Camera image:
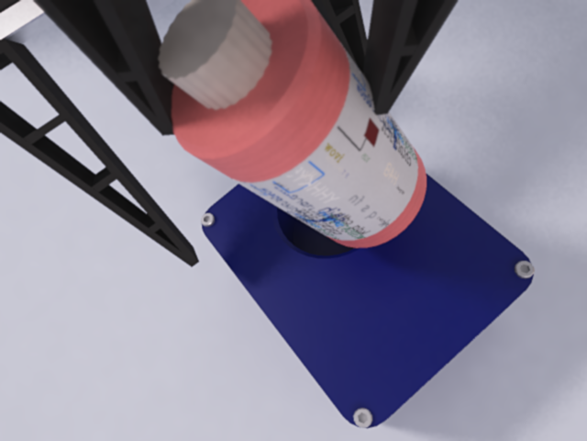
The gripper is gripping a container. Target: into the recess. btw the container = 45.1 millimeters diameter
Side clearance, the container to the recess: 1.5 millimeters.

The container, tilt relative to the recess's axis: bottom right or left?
Right

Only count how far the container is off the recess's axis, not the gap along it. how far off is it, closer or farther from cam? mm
closer, 12.2 mm

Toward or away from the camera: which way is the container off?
Toward the camera

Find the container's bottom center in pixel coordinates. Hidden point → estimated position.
[368, 191]

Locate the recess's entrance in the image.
[327, 203]

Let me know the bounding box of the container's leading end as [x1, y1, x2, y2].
[321, 142, 422, 243]

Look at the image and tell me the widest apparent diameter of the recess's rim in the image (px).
107 px

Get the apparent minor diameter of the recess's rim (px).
95 px

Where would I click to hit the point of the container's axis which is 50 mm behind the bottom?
[297, 126]

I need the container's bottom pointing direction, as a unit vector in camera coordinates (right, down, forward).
[0.54, 0.31, 0.78]

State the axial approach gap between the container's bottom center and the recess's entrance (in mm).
23.9 mm

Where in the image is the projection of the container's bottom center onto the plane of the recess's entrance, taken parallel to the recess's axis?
[372, 217]

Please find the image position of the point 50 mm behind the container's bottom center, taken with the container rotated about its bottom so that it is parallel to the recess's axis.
[355, 107]
